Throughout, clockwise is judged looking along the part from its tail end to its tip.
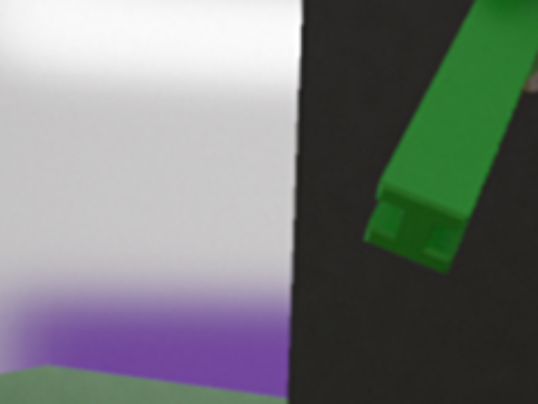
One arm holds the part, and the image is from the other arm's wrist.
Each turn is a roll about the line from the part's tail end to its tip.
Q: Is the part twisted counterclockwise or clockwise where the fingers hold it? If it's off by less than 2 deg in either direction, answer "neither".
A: counterclockwise
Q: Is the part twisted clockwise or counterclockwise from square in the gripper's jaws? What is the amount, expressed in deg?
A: counterclockwise, 28 deg
